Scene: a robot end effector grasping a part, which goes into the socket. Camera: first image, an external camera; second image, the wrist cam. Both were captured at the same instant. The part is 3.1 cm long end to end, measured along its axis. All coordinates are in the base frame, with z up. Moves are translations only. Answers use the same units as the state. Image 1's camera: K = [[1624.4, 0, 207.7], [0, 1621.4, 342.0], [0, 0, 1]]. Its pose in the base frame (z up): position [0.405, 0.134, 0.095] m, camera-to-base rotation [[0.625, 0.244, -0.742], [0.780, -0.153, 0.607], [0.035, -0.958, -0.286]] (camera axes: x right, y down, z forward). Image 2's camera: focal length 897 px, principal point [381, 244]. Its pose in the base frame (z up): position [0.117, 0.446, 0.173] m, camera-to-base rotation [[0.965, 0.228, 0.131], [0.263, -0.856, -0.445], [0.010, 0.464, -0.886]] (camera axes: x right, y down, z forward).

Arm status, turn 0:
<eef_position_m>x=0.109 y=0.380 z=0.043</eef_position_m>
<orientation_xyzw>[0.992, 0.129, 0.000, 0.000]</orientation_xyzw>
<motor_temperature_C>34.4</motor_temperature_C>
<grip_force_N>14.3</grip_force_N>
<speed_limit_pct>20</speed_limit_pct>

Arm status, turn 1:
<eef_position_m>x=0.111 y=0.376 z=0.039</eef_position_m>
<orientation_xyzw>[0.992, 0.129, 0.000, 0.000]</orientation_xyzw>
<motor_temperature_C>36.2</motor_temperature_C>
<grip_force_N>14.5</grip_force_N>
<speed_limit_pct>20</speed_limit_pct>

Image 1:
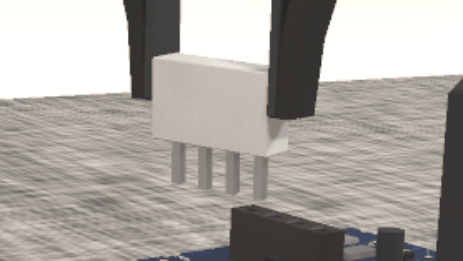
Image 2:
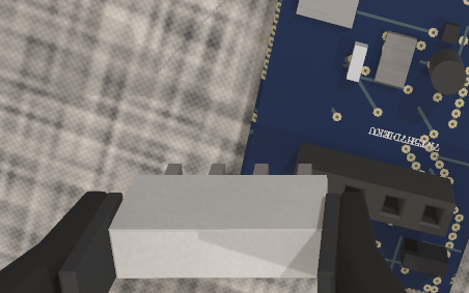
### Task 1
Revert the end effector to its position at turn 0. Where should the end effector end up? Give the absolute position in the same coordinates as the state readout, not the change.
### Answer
x=0.109 y=0.380 z=0.043
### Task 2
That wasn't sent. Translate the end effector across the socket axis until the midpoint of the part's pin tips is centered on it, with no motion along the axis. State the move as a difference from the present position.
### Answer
x=0.026 y=-0.001 z=0.000
